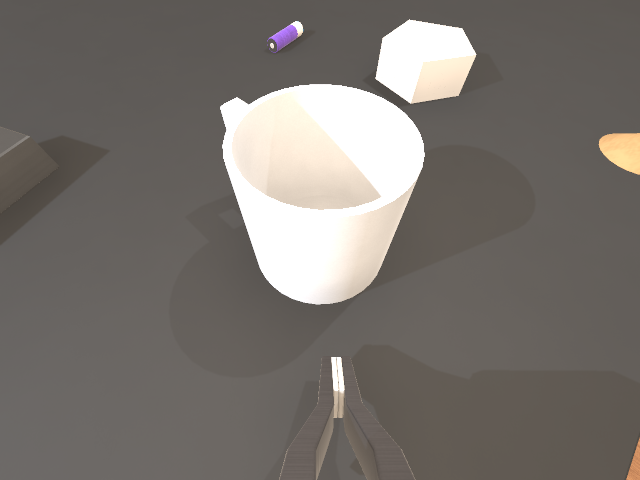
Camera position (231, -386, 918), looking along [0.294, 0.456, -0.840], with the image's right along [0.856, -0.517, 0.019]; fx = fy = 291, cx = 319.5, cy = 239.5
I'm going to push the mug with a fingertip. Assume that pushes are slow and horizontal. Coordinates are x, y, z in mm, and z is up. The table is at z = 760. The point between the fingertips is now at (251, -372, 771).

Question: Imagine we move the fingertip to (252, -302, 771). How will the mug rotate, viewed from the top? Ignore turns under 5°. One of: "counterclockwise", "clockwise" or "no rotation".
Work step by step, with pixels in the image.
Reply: The push goes from (335, 369) to (270, 256).
In the image, it goes mostly up.
The center of mass is at (313, 204). Projected to the push's height, it's at (313, 228).
The push's line passes left of the center of mass.
Pushing up, left of the center of mass, turns it clockwise.
Answer: clockwise

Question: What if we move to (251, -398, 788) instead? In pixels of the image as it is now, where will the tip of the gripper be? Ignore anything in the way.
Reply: (377, 427)

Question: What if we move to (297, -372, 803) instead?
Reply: (433, 296)
